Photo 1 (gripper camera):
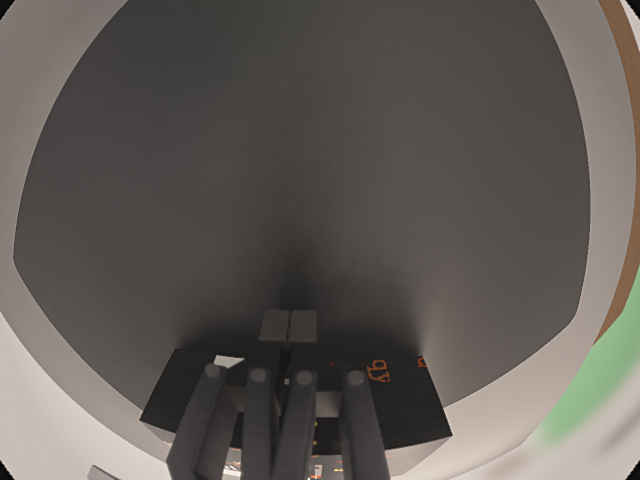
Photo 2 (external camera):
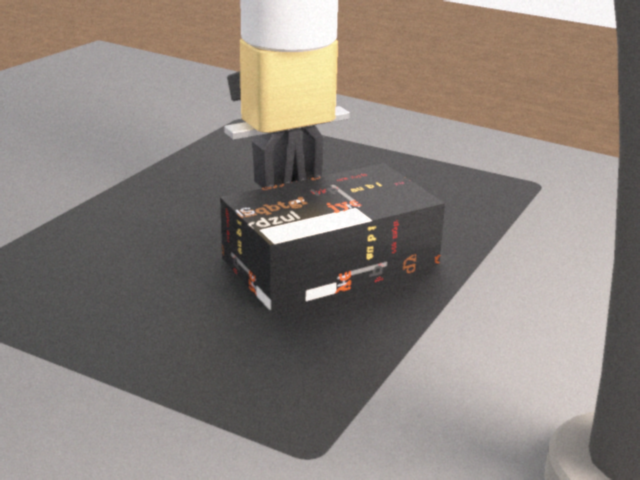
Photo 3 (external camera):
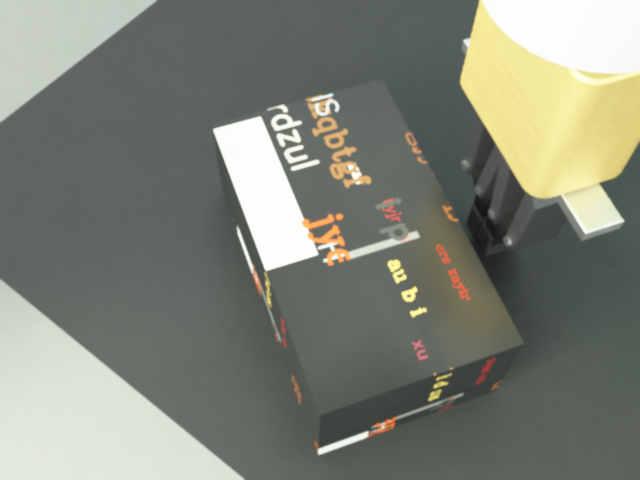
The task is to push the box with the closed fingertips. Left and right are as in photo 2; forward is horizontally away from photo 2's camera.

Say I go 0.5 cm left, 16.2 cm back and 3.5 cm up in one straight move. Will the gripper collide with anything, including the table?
Yes
